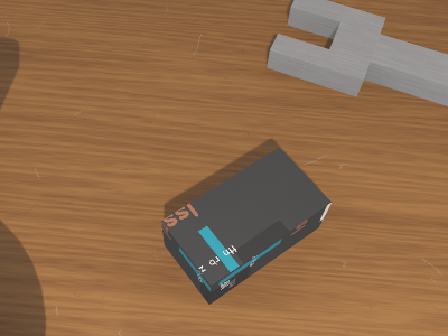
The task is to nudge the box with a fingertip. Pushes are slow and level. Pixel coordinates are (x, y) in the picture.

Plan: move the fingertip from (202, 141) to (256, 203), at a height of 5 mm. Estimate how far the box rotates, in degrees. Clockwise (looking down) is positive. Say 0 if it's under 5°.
25
